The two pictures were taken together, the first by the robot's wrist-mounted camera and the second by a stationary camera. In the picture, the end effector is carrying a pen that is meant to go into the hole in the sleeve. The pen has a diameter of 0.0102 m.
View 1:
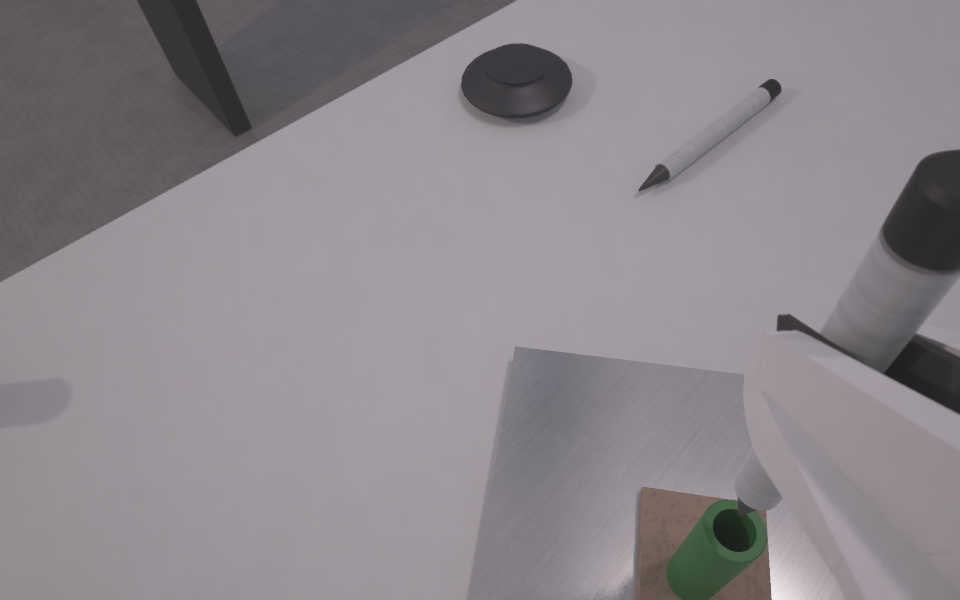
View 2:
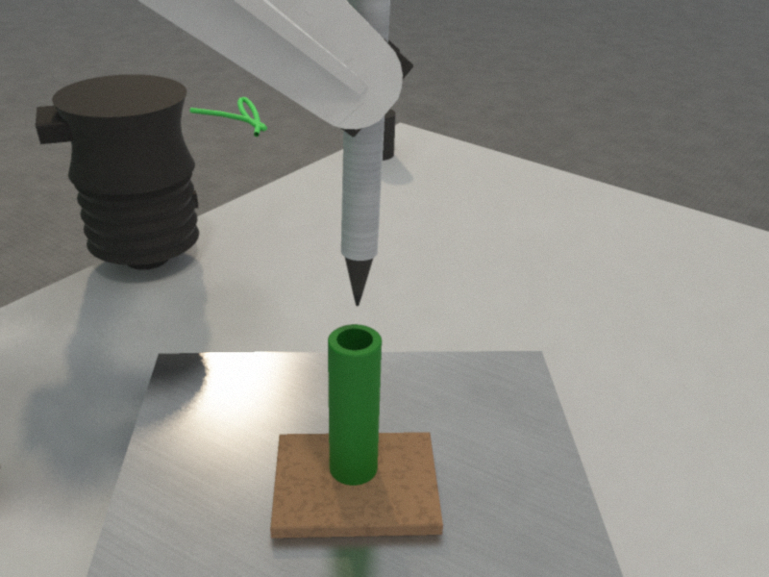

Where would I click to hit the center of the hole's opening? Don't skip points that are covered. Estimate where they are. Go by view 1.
(734, 530)

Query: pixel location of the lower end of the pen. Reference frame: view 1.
(740, 513)

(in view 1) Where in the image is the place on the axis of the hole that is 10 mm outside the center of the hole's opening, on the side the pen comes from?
(745, 518)

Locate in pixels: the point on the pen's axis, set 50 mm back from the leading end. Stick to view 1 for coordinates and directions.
(802, 422)

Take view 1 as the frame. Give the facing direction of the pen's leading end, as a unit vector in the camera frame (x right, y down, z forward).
[0.09, 0.59, 0.80]

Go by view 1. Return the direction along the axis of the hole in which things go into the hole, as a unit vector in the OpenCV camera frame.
[0.06, 0.57, 0.82]

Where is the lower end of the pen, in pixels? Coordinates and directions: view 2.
(357, 305)

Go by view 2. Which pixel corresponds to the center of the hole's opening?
(354, 339)

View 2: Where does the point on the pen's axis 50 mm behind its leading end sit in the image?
(363, 137)

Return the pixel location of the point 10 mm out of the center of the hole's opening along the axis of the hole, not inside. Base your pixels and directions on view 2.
(355, 311)

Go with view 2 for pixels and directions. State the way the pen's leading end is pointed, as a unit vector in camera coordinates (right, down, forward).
[-0.05, 0.86, 0.51]

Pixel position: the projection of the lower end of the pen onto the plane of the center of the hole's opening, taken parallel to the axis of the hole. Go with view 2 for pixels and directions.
(356, 336)

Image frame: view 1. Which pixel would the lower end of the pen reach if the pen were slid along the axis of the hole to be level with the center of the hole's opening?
(728, 526)

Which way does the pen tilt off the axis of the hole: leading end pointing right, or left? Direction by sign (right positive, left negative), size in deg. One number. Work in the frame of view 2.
-1

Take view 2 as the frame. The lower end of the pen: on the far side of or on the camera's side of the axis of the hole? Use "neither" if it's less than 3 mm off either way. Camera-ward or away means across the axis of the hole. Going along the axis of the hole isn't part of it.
neither

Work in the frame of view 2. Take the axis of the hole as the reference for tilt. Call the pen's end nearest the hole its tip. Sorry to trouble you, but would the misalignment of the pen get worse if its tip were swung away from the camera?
No

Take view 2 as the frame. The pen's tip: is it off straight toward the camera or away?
Toward, by 2°.

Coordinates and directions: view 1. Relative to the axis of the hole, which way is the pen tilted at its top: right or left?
Left

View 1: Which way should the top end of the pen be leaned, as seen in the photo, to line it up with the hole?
Right
